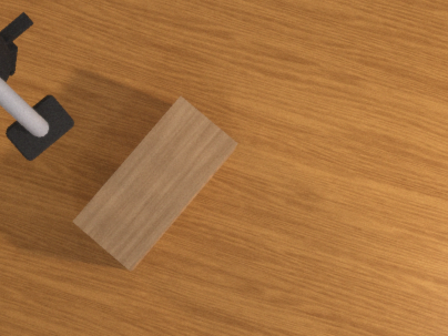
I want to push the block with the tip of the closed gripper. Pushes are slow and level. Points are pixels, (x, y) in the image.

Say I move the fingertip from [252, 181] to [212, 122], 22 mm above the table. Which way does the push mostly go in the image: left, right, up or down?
up

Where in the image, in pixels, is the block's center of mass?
[156, 185]

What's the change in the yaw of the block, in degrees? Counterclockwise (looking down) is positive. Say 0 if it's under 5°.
27
